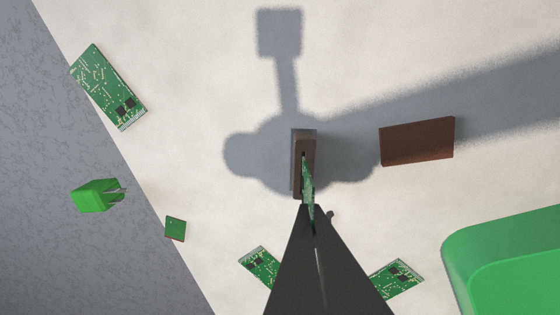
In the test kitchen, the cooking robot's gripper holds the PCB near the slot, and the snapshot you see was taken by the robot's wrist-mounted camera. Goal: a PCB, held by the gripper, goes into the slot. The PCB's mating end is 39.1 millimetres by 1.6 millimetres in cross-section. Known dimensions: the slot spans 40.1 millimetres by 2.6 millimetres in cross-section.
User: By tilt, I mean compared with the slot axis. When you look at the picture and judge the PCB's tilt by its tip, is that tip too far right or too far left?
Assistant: The tip is too far left.
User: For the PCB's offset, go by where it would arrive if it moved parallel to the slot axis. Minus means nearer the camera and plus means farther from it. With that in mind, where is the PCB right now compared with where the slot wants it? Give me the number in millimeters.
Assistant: +1.7 mm
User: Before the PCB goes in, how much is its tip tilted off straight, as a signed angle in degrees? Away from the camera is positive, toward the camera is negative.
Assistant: +9°
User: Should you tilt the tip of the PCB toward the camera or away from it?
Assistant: toward
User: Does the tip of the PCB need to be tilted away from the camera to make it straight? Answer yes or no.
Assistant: no
